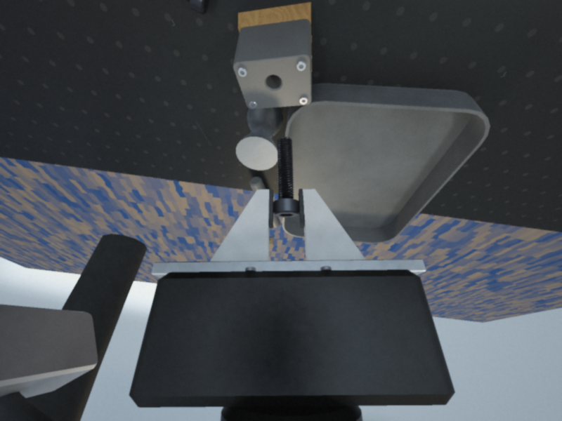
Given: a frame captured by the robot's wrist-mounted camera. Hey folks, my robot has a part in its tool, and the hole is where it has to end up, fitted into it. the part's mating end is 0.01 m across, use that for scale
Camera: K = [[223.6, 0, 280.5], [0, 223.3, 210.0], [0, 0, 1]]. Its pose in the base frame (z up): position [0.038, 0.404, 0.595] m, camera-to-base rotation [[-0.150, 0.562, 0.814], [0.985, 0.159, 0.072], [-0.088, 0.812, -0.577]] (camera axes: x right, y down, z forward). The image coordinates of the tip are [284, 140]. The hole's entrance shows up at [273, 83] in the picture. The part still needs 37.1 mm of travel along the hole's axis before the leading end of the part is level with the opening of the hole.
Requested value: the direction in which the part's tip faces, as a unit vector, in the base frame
[-0.35, -0.15, -0.92]
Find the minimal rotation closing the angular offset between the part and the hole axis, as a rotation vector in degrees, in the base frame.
[5, -7, -1]
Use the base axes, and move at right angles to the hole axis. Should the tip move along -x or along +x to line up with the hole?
-x
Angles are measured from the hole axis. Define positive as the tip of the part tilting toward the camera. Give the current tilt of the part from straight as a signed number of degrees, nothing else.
7.6
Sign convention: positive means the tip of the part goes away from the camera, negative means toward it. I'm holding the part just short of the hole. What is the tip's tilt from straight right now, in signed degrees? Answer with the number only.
-7.6
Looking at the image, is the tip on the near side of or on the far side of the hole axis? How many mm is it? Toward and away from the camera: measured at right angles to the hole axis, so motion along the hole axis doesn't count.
far side, 10.8 mm
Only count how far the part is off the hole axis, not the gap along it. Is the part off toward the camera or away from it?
away
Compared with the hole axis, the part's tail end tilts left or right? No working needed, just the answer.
right
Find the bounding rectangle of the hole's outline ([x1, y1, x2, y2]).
[265, 75, 281, 89]
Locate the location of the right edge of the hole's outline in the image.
[281, 83]
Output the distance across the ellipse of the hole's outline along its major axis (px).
16 px
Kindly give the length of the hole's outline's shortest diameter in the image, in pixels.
14 px
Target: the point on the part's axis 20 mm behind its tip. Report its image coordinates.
[285, 169]
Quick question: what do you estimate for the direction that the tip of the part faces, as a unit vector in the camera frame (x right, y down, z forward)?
[-0.02, -0.97, 0.24]
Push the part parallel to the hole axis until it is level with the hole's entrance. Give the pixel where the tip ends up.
[287, 98]
